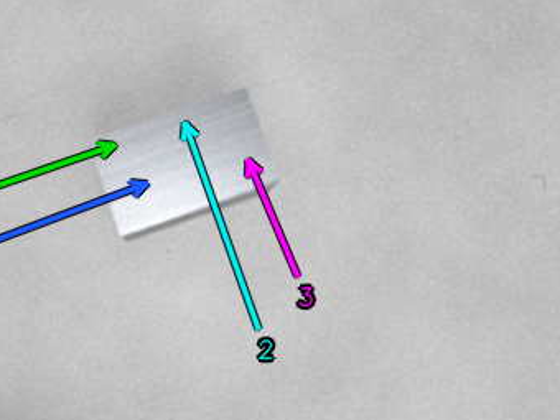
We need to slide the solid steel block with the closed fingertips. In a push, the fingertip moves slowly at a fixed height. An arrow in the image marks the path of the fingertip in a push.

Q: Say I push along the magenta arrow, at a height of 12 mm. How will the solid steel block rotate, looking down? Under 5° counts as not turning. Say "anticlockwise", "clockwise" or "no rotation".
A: anticlockwise
